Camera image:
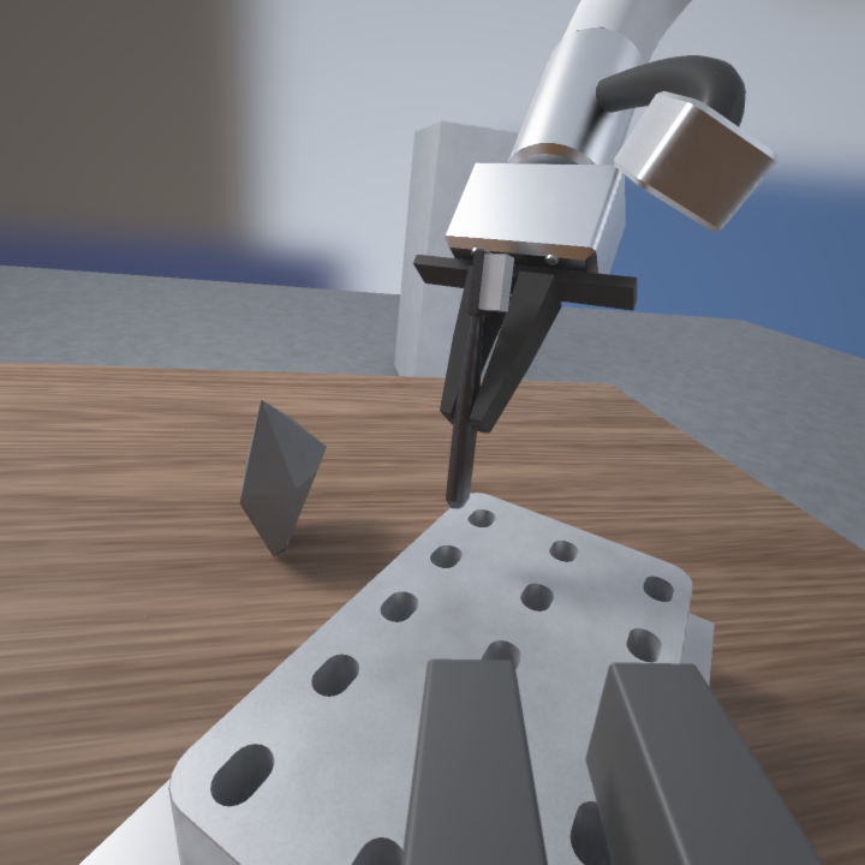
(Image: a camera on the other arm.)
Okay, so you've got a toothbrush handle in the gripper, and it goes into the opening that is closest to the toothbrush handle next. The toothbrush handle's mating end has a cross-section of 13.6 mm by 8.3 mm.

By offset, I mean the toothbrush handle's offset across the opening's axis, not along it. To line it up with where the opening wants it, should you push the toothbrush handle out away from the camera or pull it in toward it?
Pull in

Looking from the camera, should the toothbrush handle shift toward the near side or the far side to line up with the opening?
Near side

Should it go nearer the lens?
Yes

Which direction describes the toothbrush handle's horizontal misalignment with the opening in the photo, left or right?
Right

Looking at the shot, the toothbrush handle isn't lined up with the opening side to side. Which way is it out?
Right

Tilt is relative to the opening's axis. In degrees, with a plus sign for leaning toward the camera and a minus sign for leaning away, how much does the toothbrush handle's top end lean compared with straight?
-14°

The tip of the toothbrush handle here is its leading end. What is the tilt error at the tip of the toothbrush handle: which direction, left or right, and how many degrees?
Right, 2°
